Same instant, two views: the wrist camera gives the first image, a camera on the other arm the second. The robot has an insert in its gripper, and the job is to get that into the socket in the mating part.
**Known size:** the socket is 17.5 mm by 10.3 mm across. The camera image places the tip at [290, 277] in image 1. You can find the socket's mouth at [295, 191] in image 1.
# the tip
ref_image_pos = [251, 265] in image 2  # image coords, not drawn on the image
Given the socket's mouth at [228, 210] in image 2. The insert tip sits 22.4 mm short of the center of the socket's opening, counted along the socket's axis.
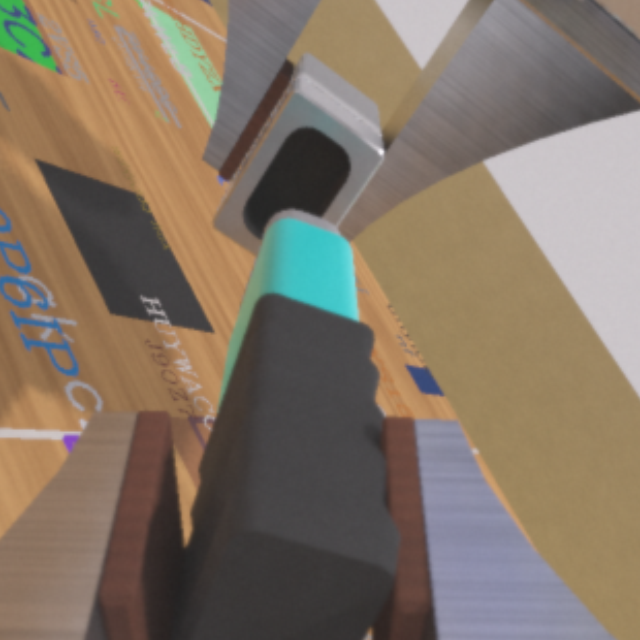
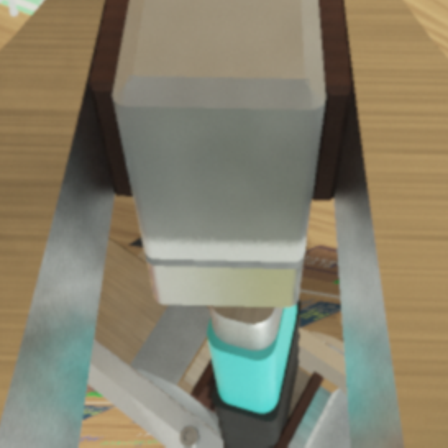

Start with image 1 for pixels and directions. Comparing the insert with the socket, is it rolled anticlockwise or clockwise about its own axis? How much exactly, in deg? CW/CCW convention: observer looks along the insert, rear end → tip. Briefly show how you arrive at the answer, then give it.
Across its tip, its midline runs from [254, 265] to [324, 289]
Matched to the socket, that would run from [258, 257] to [320, 297]
So it's rolled about 14° anticlockwise
Answer: Anticlockwise, 14°

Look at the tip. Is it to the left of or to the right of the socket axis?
Right

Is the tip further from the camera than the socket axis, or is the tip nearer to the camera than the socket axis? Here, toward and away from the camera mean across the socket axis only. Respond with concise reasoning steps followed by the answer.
Image 1: tip at [290, 277], socket at [295, 191]
Image 2: tip at [251, 265], socket at [228, 210]
Let g be the gap along the axis, d the offset away from image 1's camera, and s the offset to the right in image 1
s ≈ 1.1 mm
In image 1 it looks 10.1 mm out along the axis: 0.25 g + 0.97 d - 0.02 s = 10.1
In image 2 it looks 7.7 mm out along the axis: 0.48 g - 0.78 d + 0.4 s = 7.7
Solving: g = 22.6 mm, d = 4.6 mm
Answer: Further

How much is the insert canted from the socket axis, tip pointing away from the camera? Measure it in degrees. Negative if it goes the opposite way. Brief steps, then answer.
Tip at [290, 277]
50 mm back along its center line: [276, 508]
If it were straight, that would be at [256, 491]
The difference has a component of 13.6 px further from the camera
At about 10.36 px/mm, that's 13.6 / 10.36 = 1.3 mm
Its rear end leans asin(1.3 / 50) = 1° that way, so its tip points nearer to the camera
Answer: -1

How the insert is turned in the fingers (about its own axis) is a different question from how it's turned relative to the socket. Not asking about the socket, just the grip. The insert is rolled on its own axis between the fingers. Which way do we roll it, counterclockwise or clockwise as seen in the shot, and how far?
Counterclockwise, 19°

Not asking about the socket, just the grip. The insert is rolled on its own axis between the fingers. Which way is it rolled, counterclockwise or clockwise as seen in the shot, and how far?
Clockwise, 19°
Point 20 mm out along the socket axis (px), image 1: [288, 234]
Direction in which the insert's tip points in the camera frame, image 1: [0.00, -0.59, 0.81]
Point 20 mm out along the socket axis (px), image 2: [230, 283]
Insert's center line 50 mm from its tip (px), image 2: [260, 379]
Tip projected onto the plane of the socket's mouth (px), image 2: [253, 182]
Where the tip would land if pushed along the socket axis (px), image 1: [298, 224]

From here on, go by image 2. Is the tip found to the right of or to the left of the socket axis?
Right

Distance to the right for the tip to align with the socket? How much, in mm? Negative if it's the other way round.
-2.9
